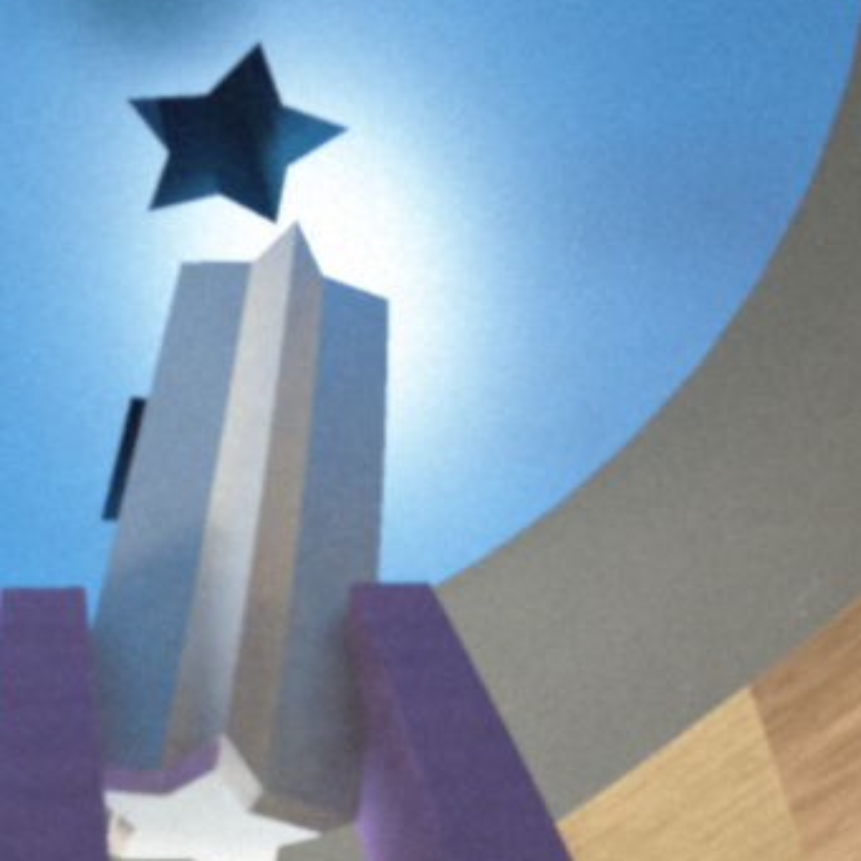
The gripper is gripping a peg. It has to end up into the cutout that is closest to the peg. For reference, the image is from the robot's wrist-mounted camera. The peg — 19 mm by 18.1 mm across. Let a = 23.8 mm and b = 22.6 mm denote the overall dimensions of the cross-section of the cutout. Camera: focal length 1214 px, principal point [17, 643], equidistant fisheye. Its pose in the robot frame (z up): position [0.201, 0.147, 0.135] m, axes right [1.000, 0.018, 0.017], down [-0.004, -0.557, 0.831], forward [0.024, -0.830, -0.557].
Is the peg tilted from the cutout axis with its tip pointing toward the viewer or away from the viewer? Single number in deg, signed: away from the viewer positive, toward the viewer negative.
+6
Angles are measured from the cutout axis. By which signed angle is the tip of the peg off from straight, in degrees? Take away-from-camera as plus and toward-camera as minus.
+6°
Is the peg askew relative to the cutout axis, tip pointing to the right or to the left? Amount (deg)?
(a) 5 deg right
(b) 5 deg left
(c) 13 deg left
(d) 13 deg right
d
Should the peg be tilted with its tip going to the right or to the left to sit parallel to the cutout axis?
Left
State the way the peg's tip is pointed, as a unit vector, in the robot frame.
[0.25, -0.02, -0.97]
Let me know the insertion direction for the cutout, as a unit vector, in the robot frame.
[0.00, 0.00, -1.00]
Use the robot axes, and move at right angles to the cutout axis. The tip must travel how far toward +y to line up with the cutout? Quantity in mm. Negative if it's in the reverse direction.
+2.1
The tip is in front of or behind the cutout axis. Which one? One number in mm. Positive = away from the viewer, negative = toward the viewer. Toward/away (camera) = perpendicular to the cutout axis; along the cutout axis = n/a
+2.5
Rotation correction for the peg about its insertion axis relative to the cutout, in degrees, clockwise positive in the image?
+7
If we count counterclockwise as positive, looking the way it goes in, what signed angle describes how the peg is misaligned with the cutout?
7°
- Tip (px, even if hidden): [282, 298]
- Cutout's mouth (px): [233, 143]
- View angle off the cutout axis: 34 deg
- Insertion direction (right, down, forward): [-0.02, -0.83, 0.56]
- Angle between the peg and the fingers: 21 deg
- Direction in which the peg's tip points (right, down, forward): [0.23, -0.79, 0.56]
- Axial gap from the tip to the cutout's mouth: 22.7 mm
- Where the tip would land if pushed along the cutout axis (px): [244, 160]
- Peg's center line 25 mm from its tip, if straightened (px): [332, 506]
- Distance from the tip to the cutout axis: 2.6 mm
